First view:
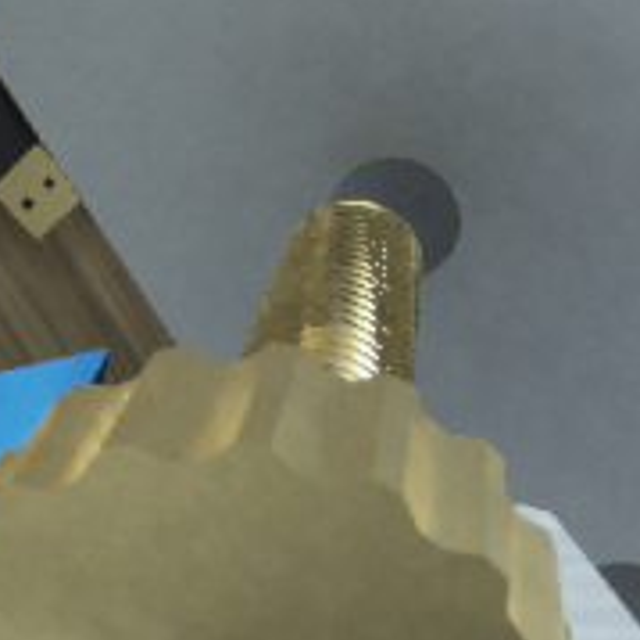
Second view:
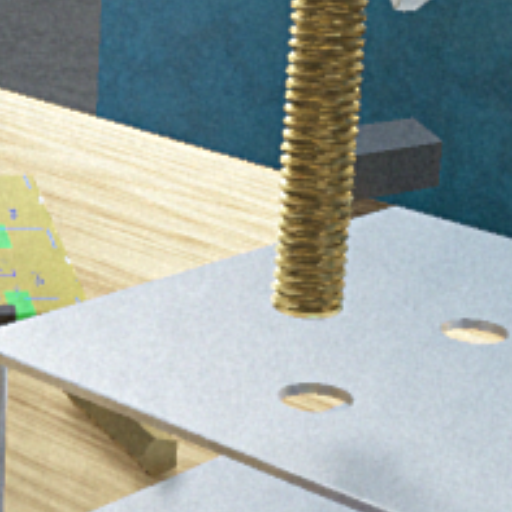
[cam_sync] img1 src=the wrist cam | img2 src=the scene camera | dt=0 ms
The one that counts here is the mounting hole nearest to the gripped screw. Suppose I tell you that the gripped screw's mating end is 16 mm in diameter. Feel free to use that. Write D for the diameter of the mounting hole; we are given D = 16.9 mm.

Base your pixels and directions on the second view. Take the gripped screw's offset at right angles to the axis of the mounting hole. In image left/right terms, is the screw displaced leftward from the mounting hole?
Yes
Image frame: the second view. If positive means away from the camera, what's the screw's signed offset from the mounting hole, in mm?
-1.0 mm
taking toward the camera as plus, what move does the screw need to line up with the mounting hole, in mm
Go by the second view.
-1.0 mm
